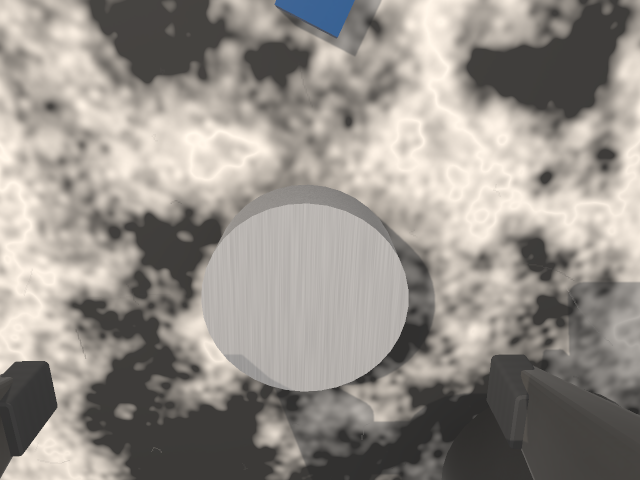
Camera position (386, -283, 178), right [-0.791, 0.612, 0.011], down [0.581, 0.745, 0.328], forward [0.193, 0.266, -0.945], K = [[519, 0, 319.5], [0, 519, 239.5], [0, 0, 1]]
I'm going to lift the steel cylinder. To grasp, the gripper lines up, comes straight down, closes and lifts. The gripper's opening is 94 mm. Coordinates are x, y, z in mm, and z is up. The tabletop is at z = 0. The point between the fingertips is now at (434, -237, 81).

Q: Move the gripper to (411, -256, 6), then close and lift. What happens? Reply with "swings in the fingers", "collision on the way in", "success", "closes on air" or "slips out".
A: slips out

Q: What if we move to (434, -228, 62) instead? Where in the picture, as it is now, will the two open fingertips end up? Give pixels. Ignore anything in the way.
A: (115, 361) and (481, 356)

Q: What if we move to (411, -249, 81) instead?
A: (89, 281) and (555, 275)
